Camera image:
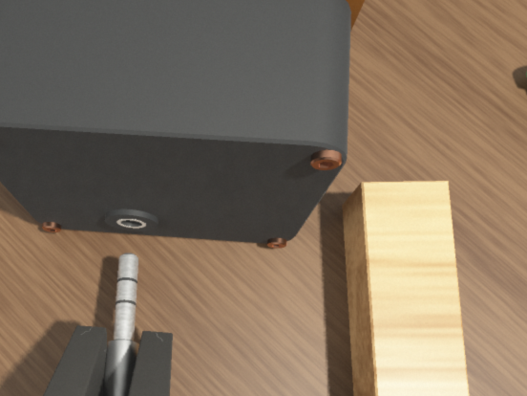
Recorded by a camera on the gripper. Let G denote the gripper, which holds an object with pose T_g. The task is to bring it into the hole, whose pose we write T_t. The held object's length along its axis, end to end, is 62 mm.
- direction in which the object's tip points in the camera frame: [0.03, -0.93, 0.37]

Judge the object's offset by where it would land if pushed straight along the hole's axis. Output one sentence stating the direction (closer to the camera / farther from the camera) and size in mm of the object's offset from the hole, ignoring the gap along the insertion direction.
The object is 3 mm farther from the camera.

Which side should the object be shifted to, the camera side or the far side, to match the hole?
The camera side, 3 mm.

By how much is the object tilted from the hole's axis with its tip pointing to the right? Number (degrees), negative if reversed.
-2
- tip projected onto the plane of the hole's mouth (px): (132, 225)
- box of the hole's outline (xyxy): [120, 220, 142, 226]

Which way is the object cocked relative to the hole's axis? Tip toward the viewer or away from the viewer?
away
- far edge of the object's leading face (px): (128, 258)
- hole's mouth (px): (131, 223)
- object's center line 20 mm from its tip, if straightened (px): (122, 316)
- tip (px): (129, 255)
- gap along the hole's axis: 10 mm
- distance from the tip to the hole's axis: 3 mm
